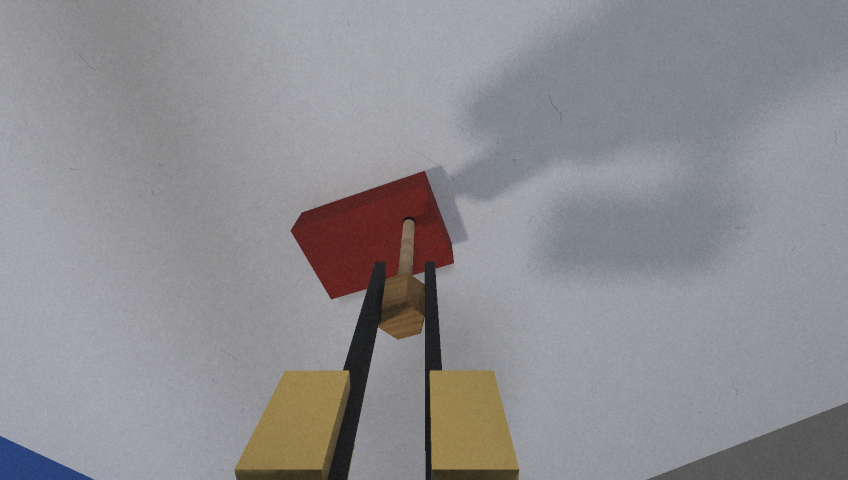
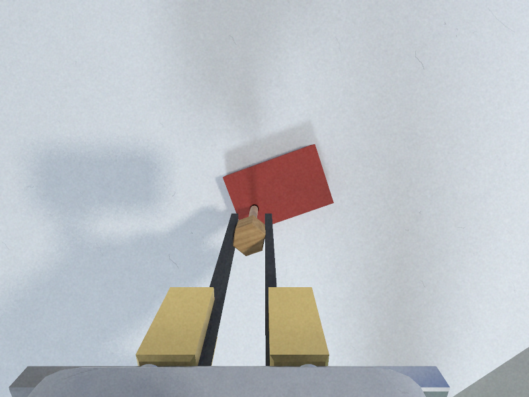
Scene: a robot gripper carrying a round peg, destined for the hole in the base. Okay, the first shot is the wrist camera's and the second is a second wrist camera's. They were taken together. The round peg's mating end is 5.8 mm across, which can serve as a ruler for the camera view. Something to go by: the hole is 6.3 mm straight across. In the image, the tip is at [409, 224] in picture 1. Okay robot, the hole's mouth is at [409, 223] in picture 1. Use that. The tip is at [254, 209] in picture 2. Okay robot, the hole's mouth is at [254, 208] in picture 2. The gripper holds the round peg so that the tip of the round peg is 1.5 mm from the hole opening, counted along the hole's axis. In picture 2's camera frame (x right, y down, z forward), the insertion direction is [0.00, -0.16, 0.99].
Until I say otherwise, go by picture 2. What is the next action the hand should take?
It's lined up and straight, so push it straight in.
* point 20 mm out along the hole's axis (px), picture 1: [407, 243]
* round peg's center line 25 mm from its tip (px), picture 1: [407, 249]
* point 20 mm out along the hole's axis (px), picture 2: [253, 214]
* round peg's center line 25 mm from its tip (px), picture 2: [252, 217]
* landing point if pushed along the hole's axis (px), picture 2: [254, 208]
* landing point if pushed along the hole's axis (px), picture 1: [409, 222]

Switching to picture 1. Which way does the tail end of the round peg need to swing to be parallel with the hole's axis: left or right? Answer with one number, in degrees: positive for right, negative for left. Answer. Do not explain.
0
